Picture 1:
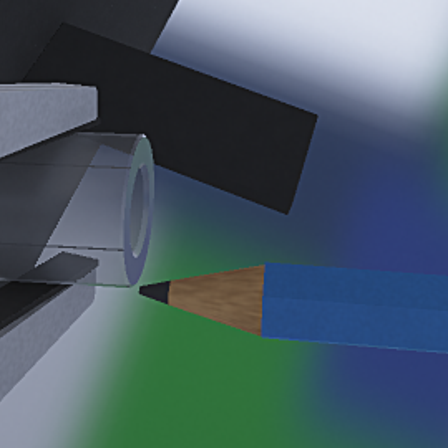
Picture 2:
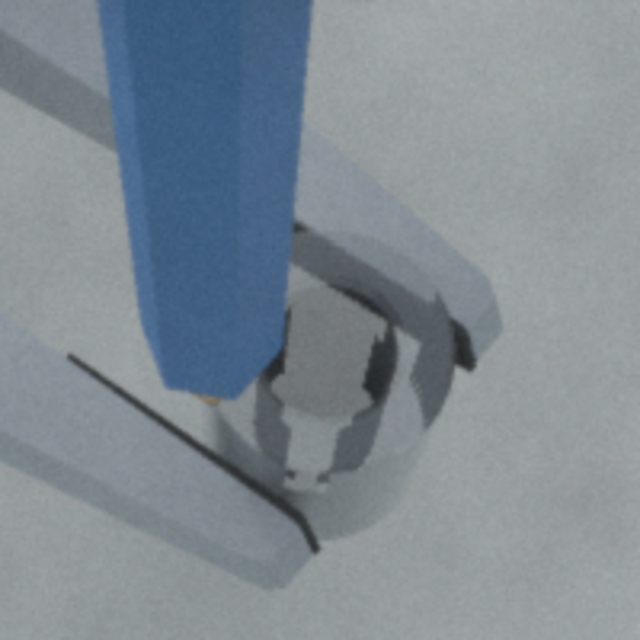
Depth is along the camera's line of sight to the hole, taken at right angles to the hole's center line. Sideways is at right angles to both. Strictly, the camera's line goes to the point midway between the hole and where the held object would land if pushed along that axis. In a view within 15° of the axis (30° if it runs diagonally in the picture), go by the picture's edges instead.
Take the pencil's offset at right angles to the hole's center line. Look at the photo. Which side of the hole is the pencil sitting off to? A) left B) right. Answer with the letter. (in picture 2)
A
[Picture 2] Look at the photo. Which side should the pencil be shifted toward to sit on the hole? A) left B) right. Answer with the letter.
B
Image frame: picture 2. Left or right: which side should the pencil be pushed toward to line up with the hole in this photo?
right
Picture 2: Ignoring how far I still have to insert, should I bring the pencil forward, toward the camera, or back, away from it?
I should bring it back.
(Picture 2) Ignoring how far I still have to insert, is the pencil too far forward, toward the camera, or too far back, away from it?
It's too far forward.
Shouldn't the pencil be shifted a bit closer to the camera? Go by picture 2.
No
